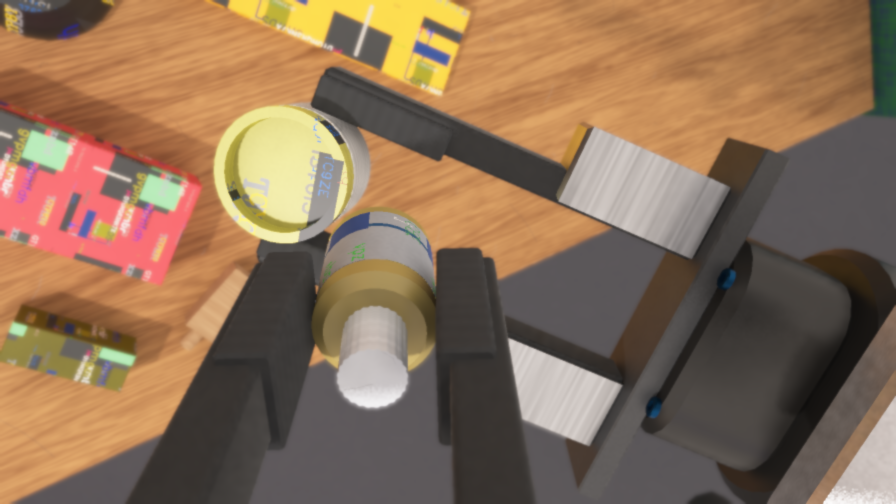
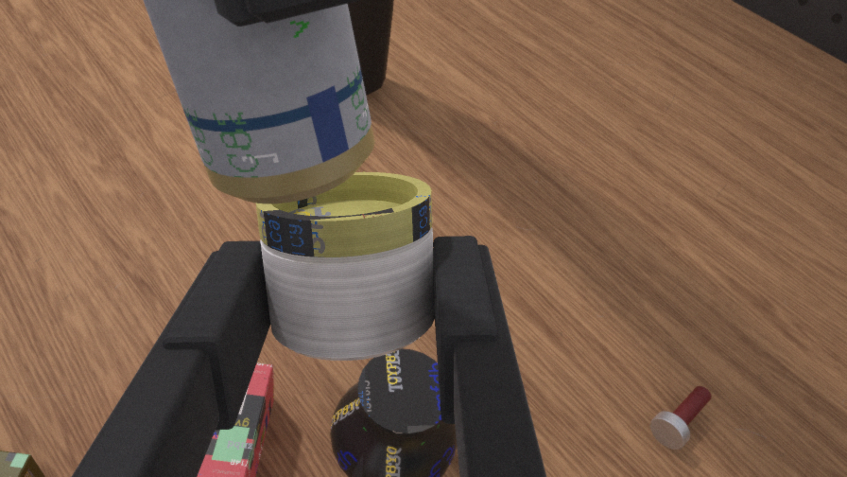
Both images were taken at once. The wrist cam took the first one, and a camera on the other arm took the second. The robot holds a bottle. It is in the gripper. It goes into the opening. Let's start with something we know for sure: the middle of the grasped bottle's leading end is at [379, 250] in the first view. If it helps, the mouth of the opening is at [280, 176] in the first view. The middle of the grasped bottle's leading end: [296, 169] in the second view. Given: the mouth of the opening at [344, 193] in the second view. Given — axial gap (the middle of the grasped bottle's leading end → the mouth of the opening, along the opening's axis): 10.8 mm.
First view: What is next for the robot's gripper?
Swing the bottle's back end 10° to the left and 11° toward the top of the picture, pivoting on its leading end. Shift the bottle 2.33 cm to the left and 1.29 cm toward the top of the picture. Then guide it straight in.
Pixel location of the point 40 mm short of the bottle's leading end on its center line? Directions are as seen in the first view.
[373, 368]
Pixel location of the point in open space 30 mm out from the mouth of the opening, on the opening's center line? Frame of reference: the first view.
[220, 200]
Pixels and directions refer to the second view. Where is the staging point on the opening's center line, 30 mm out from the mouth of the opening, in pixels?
[329, 2]
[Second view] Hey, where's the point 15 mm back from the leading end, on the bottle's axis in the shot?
[263, 50]
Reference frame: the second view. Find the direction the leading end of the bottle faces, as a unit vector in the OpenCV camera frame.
[0.14, 0.82, 0.55]
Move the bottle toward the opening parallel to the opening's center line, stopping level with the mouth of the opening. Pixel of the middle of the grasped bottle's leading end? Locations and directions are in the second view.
[304, 250]
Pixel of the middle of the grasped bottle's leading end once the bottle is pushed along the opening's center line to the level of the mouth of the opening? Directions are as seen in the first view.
[390, 238]
